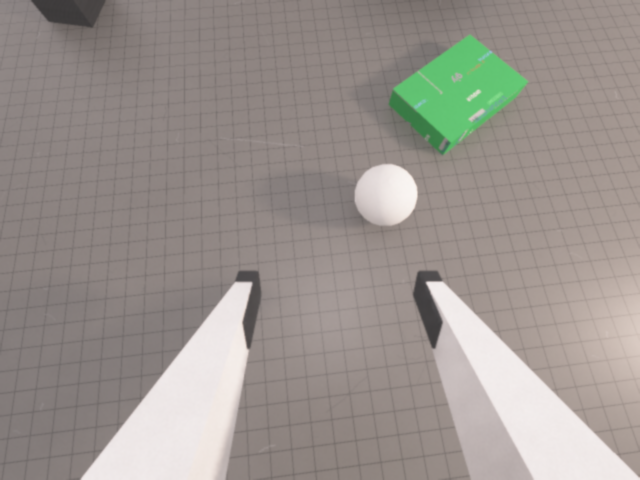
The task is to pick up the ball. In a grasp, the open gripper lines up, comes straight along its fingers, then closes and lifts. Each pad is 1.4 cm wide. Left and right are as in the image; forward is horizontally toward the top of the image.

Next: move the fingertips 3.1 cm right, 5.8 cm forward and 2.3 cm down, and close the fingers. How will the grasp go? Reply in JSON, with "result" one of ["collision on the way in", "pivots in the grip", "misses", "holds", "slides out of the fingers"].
{"result": "holds"}

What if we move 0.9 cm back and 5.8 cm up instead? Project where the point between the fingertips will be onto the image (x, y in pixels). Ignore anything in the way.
[348, 279]

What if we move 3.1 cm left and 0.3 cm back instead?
[275, 289]

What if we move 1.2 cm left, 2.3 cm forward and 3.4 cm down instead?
[315, 255]

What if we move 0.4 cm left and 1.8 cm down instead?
[328, 288]

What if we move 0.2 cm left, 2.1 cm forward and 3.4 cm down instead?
[330, 259]

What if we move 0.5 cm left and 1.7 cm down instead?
[327, 288]

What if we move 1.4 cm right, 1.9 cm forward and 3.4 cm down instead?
[356, 261]
